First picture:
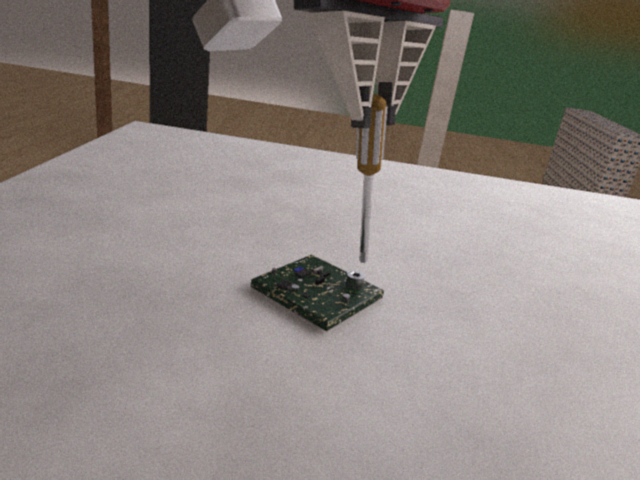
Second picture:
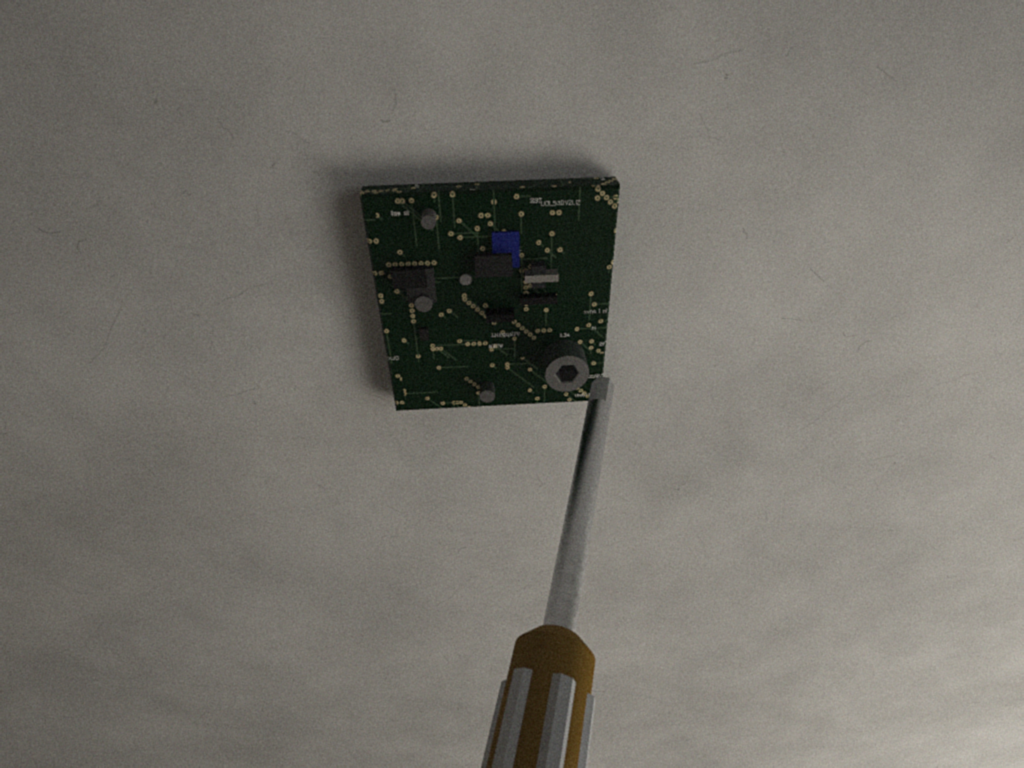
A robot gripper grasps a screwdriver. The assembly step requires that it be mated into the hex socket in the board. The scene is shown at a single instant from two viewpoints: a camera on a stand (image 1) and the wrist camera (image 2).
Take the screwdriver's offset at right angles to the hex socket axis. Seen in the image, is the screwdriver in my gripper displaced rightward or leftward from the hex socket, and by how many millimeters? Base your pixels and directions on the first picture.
Rightward, 3.3 mm

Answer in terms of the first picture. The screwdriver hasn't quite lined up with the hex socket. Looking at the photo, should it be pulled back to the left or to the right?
It should be pulled back to the left.

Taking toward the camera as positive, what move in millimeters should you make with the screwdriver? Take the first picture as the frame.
8.5 mm

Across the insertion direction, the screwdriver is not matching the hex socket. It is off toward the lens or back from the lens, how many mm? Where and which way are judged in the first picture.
Back from the lens, 8.5 mm.

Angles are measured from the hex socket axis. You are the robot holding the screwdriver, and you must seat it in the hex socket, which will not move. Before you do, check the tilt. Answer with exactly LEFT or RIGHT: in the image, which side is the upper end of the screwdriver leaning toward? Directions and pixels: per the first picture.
LEFT

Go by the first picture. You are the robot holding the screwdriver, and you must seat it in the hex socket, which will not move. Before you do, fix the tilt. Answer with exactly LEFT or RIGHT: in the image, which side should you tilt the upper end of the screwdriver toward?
RIGHT

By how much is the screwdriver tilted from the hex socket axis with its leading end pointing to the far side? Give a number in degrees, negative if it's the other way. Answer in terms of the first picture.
+16

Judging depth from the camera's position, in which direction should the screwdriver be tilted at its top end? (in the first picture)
Away from the camera's position
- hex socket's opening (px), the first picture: (356, 274)
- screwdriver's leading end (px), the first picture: (363, 260)
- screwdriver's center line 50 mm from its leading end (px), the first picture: (366, 203)
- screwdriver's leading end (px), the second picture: (603, 383)
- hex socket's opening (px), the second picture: (567, 374)
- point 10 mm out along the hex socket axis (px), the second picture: (572, 395)
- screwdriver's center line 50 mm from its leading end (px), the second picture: (576, 531)
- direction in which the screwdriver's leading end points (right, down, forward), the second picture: [0.23, -0.63, 0.74]
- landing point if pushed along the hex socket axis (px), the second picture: (598, 368)
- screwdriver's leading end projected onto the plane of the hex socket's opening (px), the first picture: (361, 270)

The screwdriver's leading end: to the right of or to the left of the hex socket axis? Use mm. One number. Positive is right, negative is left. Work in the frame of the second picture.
+9.1

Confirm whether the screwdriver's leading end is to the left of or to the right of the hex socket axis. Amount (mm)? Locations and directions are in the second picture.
right, 9.1 mm
